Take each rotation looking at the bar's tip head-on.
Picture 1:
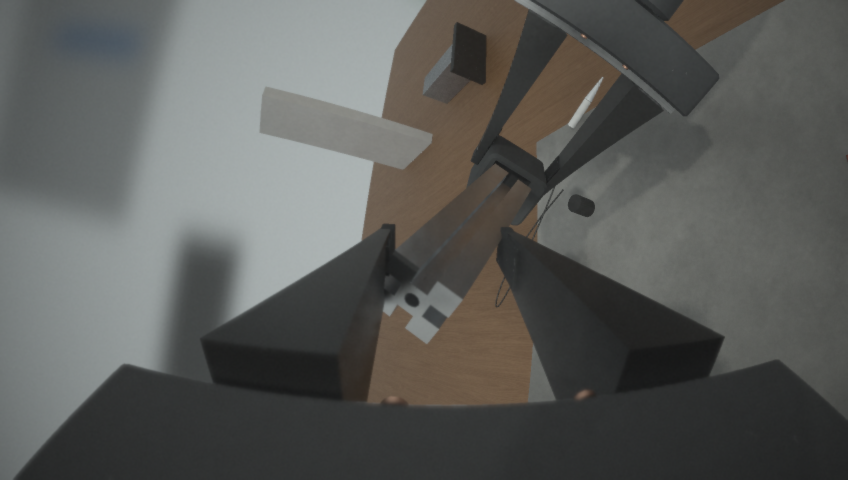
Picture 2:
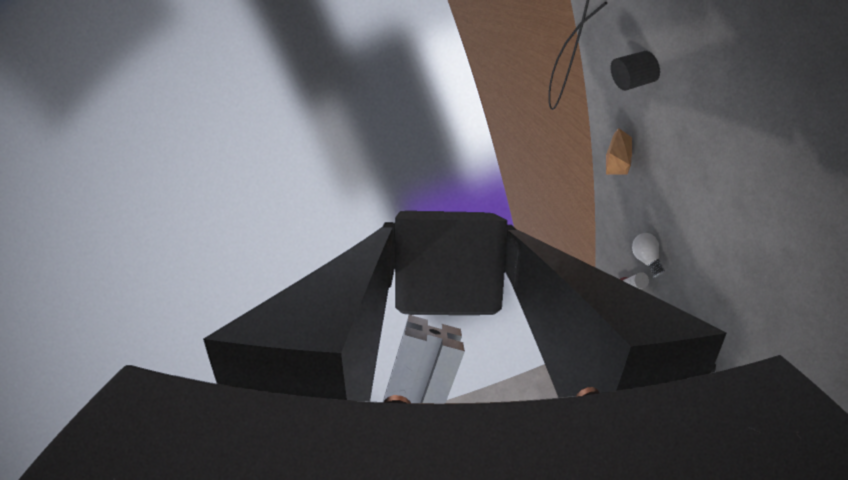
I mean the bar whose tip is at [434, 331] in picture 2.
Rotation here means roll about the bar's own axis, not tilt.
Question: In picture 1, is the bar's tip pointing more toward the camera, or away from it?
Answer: away
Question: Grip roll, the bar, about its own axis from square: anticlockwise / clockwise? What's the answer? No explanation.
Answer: anticlockwise
